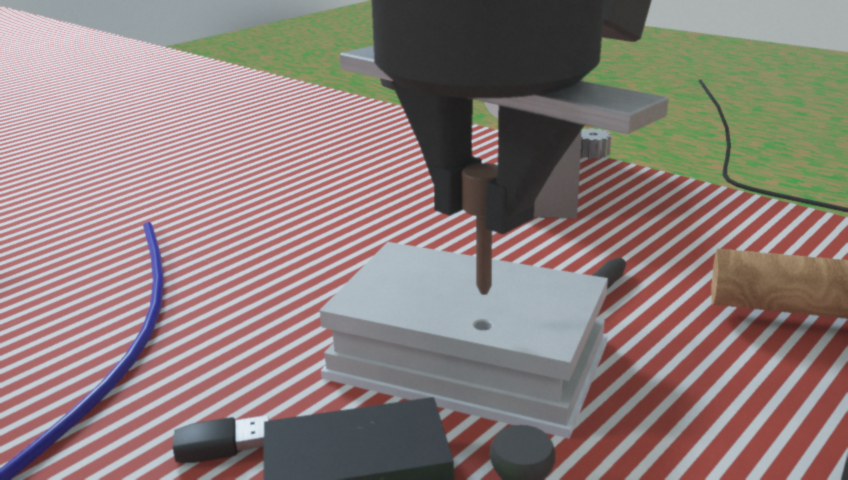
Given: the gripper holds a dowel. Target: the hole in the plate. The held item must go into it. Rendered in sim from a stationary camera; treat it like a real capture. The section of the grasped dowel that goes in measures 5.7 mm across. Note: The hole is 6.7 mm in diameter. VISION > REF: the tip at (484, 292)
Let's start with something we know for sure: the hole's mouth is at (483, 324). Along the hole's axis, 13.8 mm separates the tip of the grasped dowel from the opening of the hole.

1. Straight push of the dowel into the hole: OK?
Yes. It's lined up and straight, so slide it straight in.
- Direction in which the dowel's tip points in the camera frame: [0.03, 0.89, 0.45]
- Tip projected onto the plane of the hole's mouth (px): (484, 325)
